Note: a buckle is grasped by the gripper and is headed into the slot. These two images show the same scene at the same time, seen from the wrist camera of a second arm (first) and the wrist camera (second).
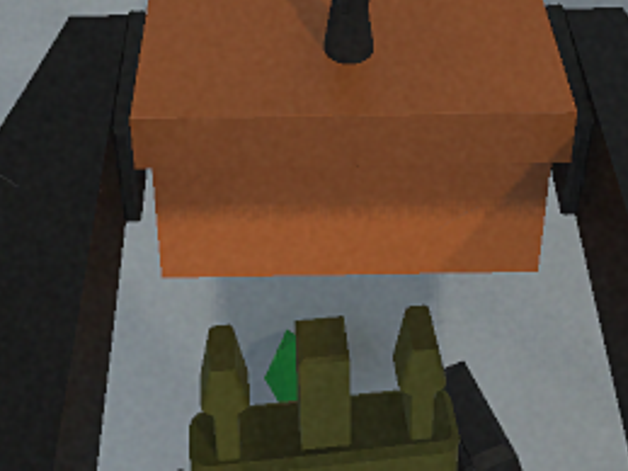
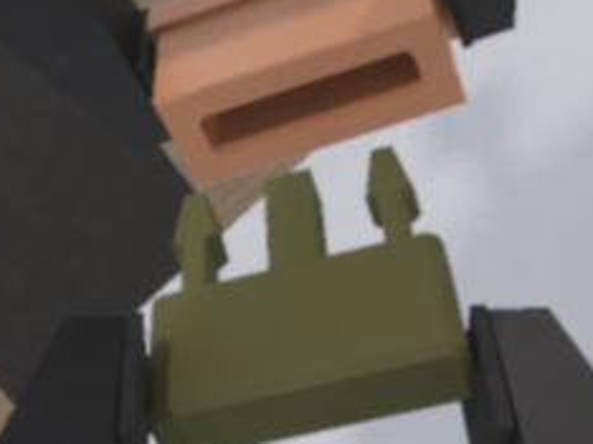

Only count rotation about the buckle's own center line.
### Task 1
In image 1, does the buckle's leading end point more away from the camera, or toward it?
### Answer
toward
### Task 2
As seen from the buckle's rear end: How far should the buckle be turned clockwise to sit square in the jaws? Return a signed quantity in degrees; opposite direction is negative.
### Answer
16
